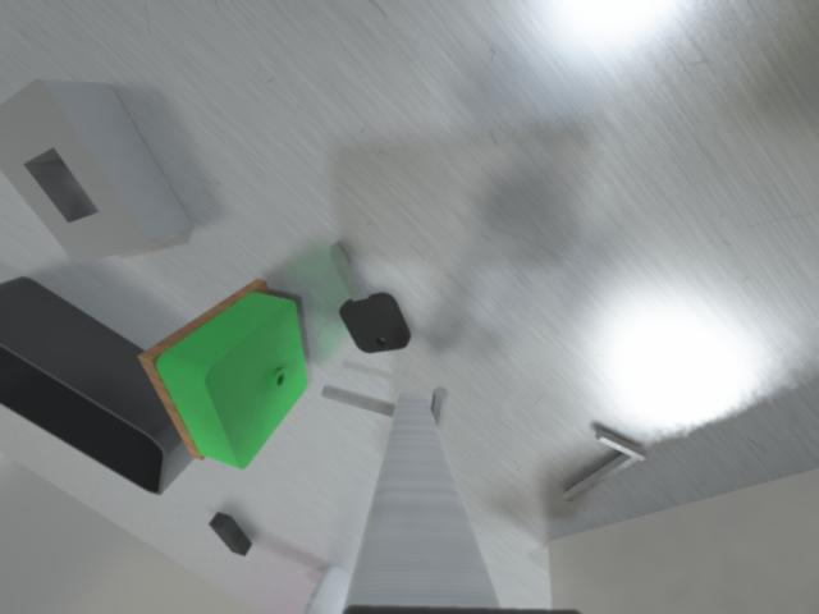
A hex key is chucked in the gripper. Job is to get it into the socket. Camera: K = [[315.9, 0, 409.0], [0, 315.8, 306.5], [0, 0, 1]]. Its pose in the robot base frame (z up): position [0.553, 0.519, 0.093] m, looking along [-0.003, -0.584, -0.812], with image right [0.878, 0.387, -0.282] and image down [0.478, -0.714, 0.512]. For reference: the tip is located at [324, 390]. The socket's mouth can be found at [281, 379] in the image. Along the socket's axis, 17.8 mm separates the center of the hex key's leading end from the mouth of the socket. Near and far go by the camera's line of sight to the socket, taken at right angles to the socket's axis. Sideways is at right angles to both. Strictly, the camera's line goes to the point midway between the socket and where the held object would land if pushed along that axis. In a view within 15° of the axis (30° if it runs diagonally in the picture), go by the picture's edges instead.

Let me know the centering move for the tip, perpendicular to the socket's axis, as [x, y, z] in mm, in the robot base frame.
[0.0, 0.1, 0.8]

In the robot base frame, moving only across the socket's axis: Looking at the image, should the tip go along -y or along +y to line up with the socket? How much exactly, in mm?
0.1 mm +y

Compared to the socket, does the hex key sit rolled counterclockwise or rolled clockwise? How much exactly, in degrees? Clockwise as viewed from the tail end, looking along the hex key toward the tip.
Unclear from this view: somewhere between 34° clockwise and 11° counterclockwise. A closer look or another angle would help.

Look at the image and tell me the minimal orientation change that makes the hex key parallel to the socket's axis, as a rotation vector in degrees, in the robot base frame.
[0, 0, 0]

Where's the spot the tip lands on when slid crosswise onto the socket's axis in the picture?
[323, 391]
